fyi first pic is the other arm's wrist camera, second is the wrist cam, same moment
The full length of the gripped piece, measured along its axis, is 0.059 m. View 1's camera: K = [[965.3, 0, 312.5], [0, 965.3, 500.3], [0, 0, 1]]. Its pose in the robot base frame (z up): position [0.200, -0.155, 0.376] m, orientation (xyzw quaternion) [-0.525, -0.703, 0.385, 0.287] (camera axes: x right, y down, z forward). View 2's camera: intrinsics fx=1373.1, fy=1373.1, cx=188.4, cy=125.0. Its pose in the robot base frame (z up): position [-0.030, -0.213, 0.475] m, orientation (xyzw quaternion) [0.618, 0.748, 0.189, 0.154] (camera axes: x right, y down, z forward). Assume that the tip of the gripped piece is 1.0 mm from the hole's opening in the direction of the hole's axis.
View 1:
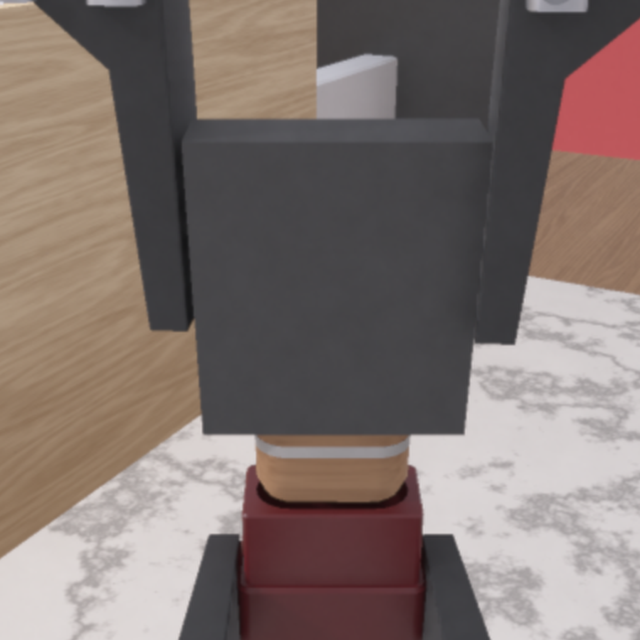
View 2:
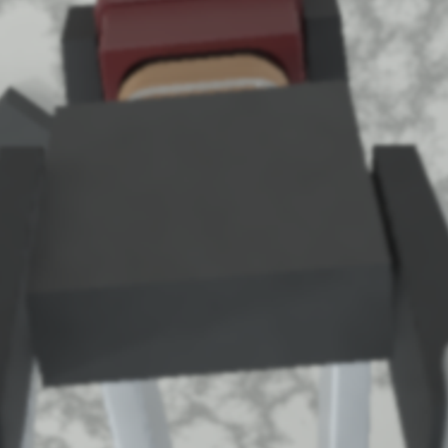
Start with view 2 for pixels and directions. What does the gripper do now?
It's lined up and straight, so guide it straight in.

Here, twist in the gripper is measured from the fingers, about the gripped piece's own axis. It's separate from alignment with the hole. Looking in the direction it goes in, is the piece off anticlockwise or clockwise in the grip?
anticlockwise
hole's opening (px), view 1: (332, 488)
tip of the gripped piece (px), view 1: (331, 484)
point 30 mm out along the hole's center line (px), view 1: (334, 328)
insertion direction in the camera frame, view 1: [0.00, 0.83, 0.56]
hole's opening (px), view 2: (204, 88)
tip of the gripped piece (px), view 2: (203, 91)
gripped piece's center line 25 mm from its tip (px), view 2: (206, 176)
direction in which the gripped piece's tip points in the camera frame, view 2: [-0.01, -0.49, 0.87]
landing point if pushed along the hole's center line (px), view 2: (203, 88)
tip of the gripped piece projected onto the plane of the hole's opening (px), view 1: (331, 489)
